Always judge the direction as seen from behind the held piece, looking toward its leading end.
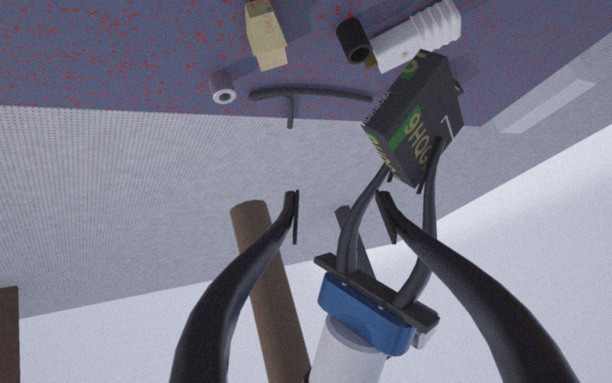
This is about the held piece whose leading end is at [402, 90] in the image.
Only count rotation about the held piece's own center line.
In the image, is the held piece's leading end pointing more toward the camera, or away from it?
toward

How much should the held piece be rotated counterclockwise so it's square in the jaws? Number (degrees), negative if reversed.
-9
